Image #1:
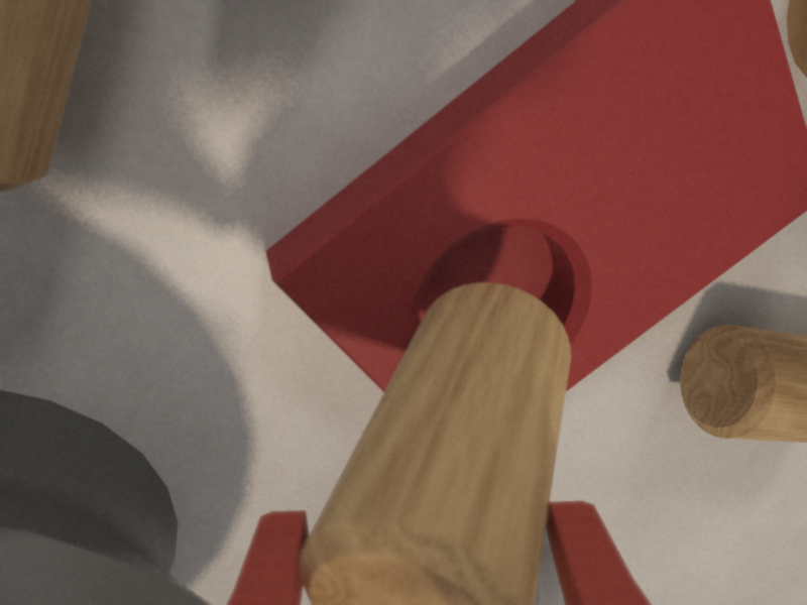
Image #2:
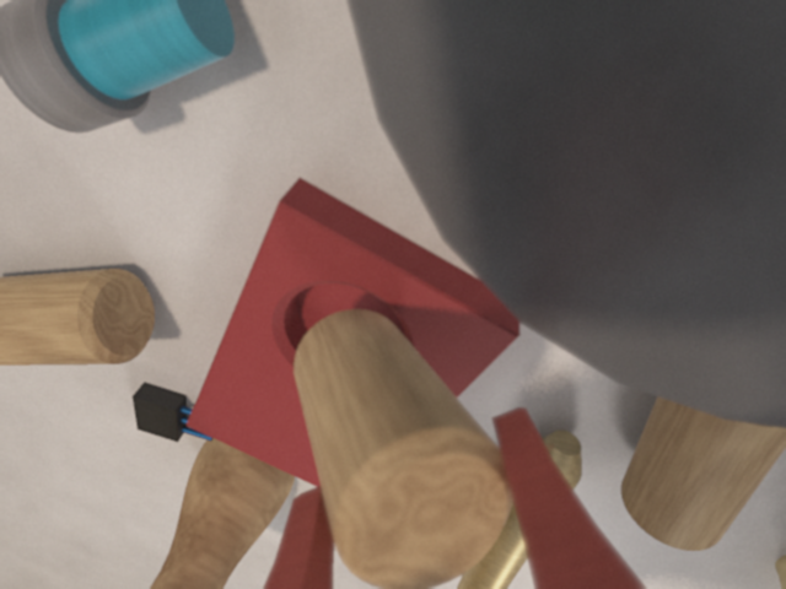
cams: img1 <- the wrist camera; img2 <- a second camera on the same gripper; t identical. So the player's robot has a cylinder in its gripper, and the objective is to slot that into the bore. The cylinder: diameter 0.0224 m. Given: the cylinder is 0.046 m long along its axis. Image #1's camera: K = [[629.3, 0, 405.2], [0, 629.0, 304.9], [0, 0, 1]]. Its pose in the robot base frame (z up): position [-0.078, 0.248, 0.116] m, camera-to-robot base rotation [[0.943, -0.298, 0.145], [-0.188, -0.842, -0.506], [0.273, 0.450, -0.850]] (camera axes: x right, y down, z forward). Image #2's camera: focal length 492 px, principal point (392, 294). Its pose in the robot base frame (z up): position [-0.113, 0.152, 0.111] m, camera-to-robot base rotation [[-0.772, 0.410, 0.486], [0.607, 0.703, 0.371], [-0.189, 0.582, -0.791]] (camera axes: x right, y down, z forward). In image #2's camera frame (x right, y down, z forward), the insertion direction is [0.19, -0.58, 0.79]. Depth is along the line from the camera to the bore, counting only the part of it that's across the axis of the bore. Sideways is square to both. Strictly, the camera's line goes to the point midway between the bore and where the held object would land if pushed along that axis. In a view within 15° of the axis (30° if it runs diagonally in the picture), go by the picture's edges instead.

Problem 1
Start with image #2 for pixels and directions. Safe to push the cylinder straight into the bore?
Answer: Not yet. Tilt the cylinder's tail end 19.2 deg to the left and 27.9 deg further from the camera, pivoting on its tip. Shift the cylinder 0.30 cm to the left and 0.38 cm further from the camera. Then guide it straight in.
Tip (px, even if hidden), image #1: (494, 341)
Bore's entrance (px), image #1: (503, 311)
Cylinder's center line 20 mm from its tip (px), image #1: (465, 431)
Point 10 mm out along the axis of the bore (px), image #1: (531, 342)
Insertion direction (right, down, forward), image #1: [-0.27, -0.45, 0.85]
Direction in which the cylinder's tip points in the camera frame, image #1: [0.30, -0.51, 0.81]
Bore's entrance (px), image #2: (341, 341)
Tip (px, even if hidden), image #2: (350, 359)
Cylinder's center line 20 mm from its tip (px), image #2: (375, 409)
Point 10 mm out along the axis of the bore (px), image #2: (327, 374)
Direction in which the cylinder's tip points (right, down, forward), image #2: [-0.29, -0.29, 0.91]
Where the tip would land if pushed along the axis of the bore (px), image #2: (359, 334)
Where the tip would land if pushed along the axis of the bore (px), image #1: (476, 317)
